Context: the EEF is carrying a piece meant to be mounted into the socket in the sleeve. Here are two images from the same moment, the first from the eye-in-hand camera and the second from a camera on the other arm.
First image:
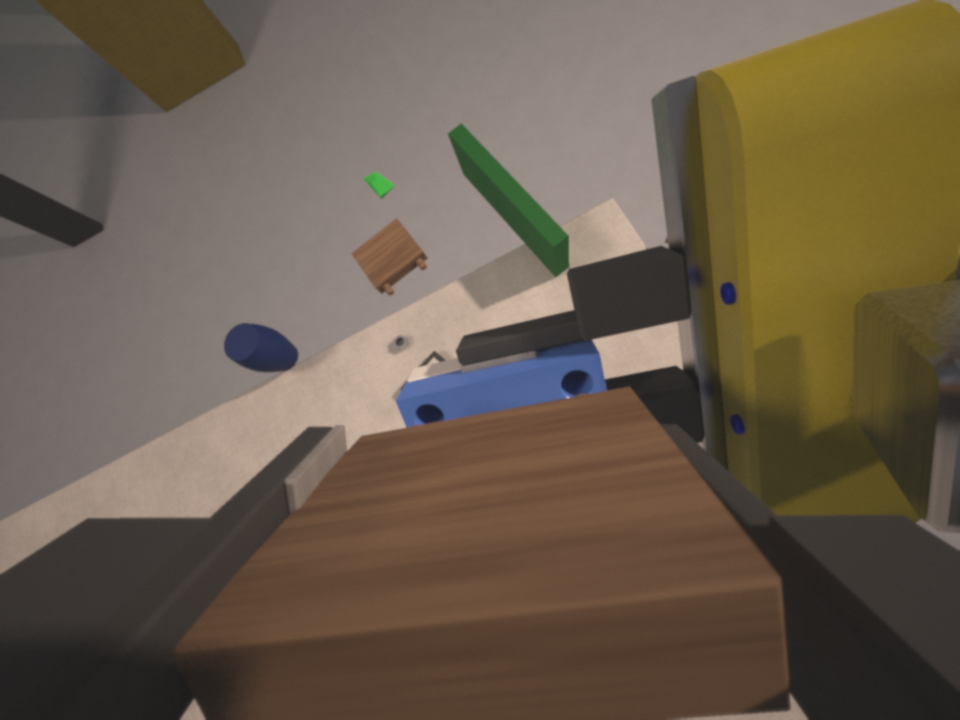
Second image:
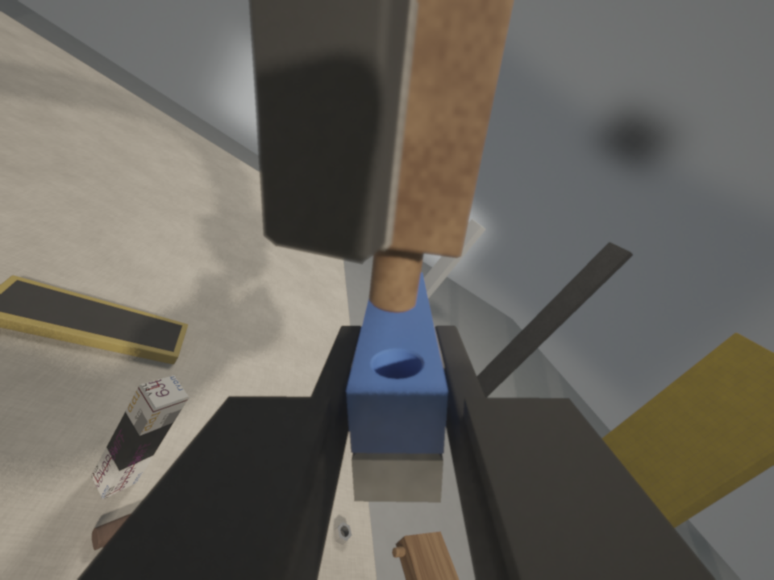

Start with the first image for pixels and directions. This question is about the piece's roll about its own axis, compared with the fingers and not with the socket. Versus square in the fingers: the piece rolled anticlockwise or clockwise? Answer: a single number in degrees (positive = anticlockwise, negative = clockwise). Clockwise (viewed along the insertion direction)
12

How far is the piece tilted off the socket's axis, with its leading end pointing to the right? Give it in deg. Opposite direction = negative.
2

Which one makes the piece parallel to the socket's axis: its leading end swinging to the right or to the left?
Left

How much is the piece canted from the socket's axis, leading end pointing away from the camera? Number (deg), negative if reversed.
7

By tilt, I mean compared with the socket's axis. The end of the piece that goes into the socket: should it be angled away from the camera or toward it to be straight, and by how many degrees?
Toward the camera, 7°

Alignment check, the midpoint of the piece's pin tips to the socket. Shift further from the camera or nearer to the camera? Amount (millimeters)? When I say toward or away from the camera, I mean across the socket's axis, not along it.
0 mm

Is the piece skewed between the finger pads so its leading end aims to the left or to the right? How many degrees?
Right, 5°

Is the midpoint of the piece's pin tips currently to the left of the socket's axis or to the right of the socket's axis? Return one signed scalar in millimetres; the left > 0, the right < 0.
0

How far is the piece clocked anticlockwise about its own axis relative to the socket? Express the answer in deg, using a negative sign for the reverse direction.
-2

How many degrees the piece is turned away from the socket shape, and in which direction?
2° clockwise
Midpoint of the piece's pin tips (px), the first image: (499, 422)
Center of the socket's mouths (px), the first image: (500, 402)
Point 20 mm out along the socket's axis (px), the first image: (498, 444)
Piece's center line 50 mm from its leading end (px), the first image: (474, 583)
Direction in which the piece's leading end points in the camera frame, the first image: [0.09, -0.24, 0.97]
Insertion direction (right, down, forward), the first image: [0.05, -0.37, 0.93]
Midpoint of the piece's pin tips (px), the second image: (397, 266)
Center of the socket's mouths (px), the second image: (398, 310)
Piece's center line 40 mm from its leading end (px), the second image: (427, 42)
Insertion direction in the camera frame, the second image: [0.01, 0.94, 0.35]
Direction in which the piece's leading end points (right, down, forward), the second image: [-0.13, 0.93, 0.35]
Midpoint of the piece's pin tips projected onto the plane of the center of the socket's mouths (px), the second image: (397, 310)
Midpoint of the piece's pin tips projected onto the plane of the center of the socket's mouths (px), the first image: (500, 402)

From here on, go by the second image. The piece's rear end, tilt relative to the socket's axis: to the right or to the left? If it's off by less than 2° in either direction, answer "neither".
Right
